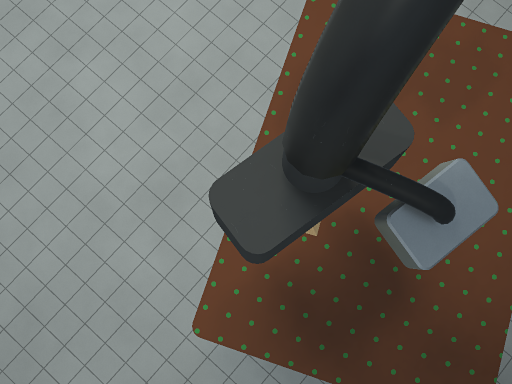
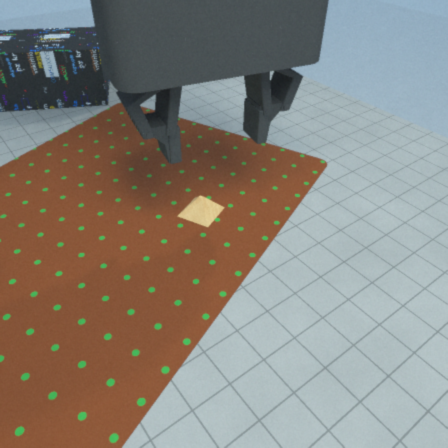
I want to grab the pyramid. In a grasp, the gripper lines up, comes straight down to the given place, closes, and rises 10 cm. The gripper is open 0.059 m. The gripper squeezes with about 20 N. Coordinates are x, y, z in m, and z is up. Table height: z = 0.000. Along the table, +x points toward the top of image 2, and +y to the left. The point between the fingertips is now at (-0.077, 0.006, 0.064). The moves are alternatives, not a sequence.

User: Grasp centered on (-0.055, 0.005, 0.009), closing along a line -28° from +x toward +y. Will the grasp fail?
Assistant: Yes.

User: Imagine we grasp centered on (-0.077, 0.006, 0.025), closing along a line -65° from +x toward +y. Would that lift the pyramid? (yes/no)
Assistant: no
